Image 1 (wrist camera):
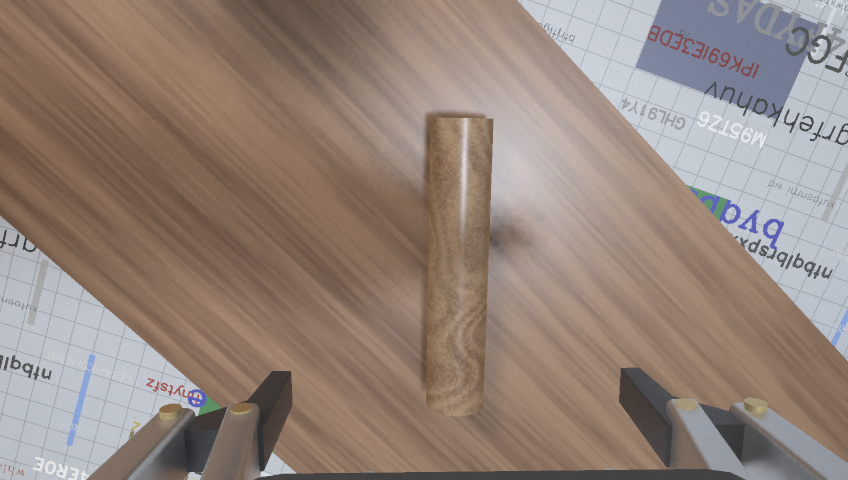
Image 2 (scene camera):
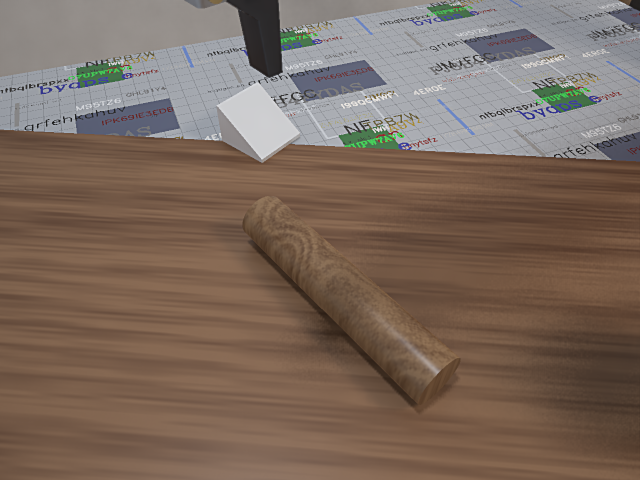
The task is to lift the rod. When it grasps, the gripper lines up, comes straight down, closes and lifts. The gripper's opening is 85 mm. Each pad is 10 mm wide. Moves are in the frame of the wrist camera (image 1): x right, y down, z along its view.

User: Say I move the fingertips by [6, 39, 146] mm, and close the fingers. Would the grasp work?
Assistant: Yes
